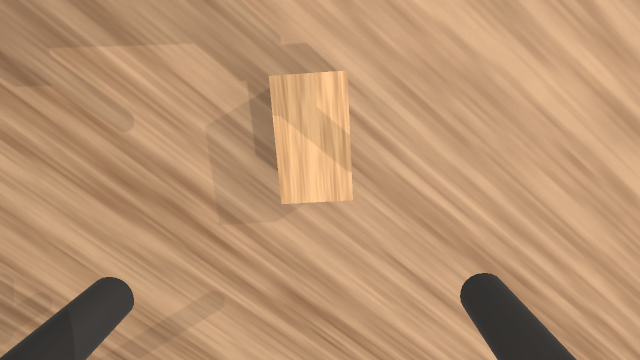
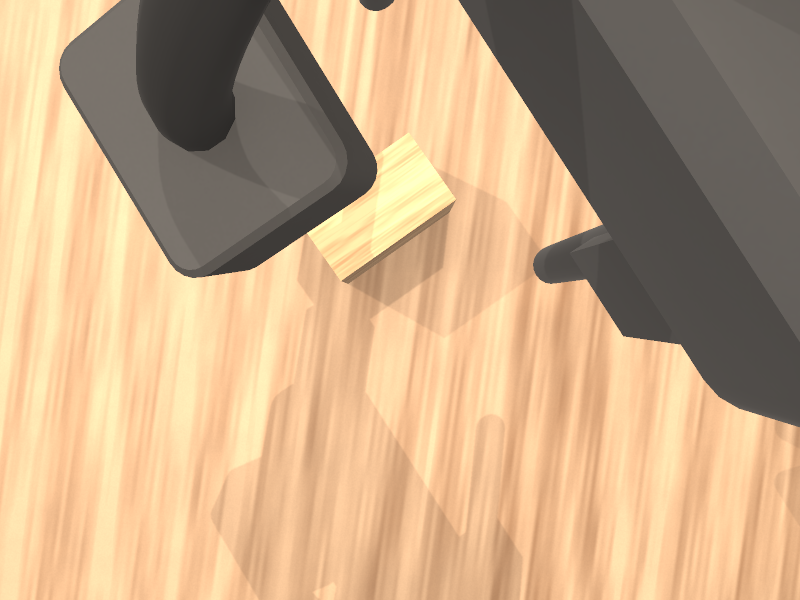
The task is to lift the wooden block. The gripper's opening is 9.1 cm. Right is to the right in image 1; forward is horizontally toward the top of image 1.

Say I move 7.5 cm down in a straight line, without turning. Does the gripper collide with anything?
No
